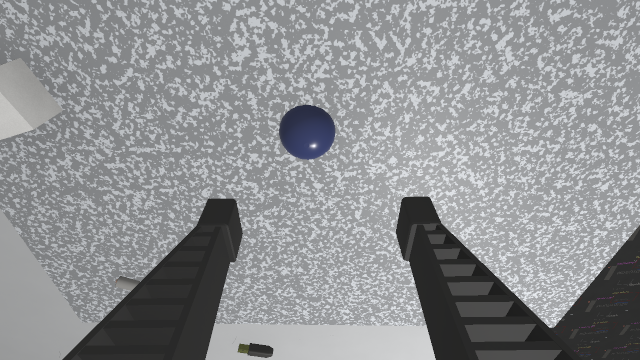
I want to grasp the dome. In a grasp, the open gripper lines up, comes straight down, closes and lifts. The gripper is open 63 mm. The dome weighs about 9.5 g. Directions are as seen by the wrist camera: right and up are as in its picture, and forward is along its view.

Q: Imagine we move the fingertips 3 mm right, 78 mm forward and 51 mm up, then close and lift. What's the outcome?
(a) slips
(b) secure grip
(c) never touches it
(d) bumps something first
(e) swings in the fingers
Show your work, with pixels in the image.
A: Open fingertips: [275, 123] and [373, 122]
Their height above the table: 14 mm
Way in: clear.
The fingers overlap it by 5 mm from their tips.
They meet a corner or a slope.
That's too steep for friction to hold.
Answer: a

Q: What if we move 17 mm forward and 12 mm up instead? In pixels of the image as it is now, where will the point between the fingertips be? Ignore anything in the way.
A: [318, 184]

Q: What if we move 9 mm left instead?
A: [296, 216]

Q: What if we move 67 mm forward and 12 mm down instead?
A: [319, 223]
